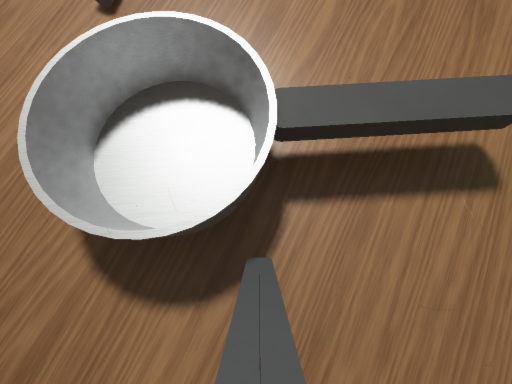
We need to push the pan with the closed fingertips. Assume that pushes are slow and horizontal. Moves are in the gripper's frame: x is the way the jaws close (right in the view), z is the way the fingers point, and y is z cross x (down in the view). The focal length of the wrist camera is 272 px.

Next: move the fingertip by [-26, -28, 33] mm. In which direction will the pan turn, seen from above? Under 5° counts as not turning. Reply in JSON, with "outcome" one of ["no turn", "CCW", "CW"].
{"outcome": "no turn"}
